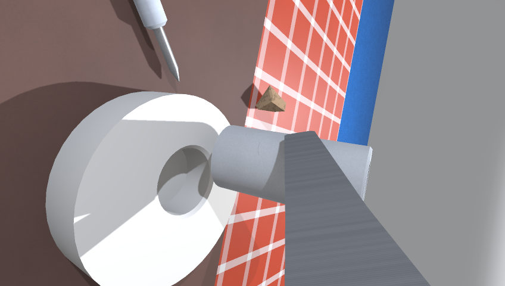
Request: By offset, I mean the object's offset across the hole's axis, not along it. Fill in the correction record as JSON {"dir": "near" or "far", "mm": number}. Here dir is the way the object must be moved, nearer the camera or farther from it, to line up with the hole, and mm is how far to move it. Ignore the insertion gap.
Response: {"dir": "near", "mm": 13.9}
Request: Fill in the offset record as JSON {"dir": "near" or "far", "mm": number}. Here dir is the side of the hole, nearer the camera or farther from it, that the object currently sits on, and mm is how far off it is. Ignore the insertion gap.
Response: {"dir": "far", "mm": 13.9}
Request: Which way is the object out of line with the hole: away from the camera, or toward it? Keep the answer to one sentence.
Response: It is out of line away from the camera.
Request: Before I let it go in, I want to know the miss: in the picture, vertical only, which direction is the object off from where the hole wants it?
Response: Up
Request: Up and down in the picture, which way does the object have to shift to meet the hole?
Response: Down
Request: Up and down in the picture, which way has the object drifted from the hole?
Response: Up
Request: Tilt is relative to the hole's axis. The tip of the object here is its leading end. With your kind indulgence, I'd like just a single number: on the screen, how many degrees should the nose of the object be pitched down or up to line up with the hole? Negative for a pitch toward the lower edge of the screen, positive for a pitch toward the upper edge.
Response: +1.8°
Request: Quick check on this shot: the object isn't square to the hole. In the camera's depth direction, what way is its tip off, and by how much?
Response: Toward the camera, 9.0°
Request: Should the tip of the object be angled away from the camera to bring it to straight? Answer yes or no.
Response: yes
